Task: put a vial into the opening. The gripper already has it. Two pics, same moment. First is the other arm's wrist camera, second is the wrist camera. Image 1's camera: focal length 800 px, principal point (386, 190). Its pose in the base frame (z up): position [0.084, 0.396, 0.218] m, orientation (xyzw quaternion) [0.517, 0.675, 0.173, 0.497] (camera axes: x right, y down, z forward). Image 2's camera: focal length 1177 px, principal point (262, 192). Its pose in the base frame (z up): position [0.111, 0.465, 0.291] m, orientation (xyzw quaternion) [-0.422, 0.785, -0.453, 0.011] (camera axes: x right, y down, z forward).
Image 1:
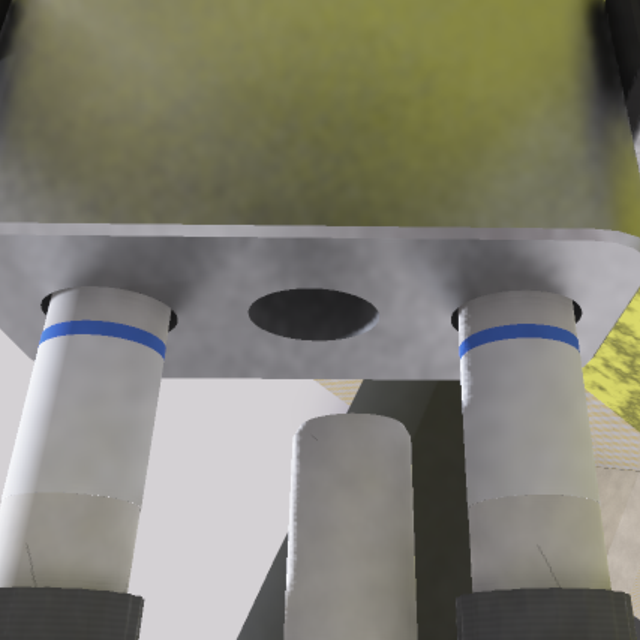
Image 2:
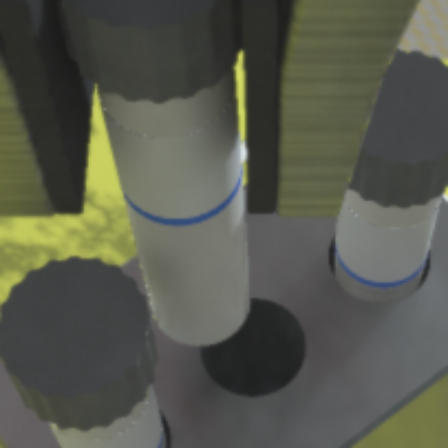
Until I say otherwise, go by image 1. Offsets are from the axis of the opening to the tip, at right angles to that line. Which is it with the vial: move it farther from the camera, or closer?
Move it closer to the camera, 4 mm.
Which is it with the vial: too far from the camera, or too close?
Too far from the camera, 4 mm.
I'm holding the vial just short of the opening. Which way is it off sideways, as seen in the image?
Right.
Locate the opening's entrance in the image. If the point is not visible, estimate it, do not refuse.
(314, 316)
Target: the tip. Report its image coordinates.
(352, 429)
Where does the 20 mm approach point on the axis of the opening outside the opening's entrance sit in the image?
(302, 543)
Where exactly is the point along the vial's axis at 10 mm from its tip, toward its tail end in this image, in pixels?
(351, 544)
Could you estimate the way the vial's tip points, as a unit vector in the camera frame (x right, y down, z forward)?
[-0.02, -0.84, 0.54]
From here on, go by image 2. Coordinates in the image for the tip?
(201, 303)
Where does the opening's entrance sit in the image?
(253, 346)
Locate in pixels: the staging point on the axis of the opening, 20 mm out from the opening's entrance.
(249, 269)
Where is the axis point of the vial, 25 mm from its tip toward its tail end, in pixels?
(183, 191)
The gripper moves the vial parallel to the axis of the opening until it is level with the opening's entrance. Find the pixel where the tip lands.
(205, 337)
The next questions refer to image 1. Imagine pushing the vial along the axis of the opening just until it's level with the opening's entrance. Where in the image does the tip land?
(354, 333)
